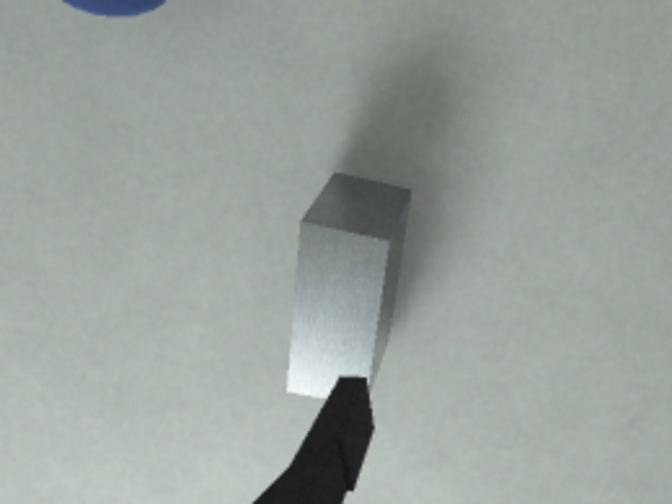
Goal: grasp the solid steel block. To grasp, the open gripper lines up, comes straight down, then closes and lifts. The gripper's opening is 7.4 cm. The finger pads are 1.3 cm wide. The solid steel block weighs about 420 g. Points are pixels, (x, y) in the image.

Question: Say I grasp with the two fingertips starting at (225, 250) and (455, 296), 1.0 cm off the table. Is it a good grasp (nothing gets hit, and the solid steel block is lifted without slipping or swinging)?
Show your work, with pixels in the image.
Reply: Way in: clear.
The fingers overlap it by 2.6 cm from their tips.
Width at the pads: 2.4 cm
Once gripped, the pads press on it head-on.
Weight: about 420 g
Center of mass: (350, 289), 0.0 cm horizontally from the middle of where it's gripped
The pads can hold that.
Answer: Yes.
